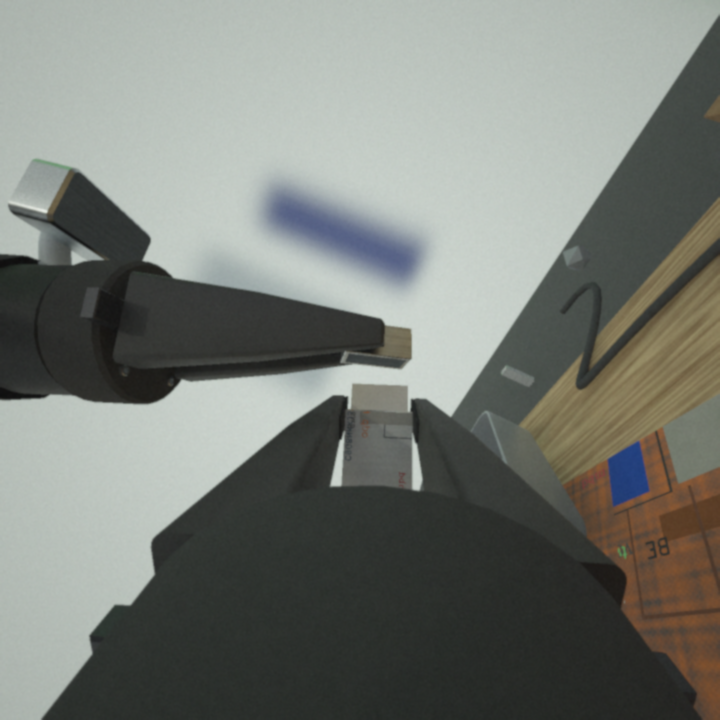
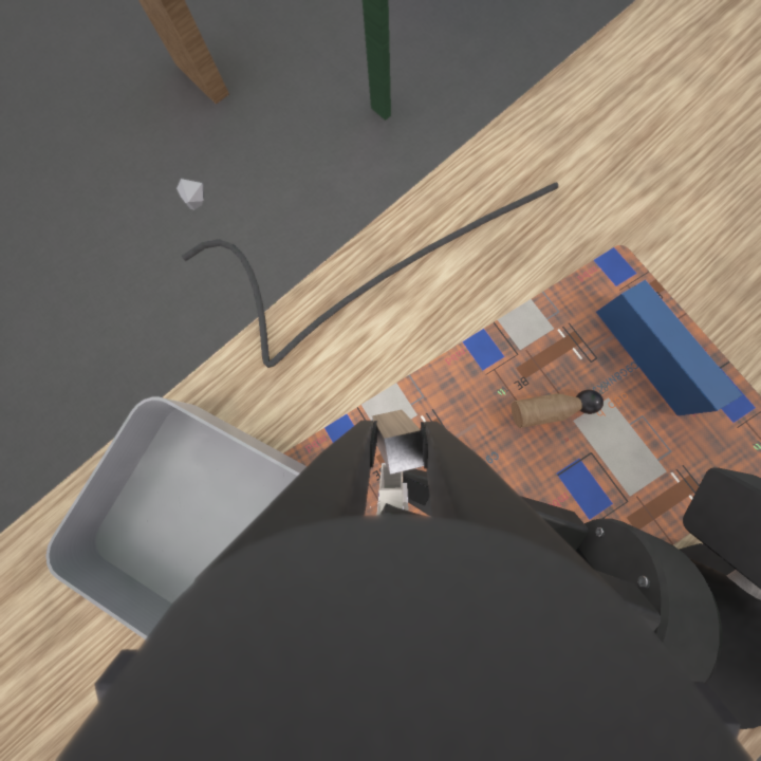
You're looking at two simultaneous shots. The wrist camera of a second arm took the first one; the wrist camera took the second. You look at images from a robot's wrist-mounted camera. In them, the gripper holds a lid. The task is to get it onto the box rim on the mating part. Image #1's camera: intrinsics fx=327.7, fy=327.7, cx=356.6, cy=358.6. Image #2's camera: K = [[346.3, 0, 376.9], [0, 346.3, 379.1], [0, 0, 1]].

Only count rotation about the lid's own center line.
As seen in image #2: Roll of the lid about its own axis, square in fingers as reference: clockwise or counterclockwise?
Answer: counterclockwise
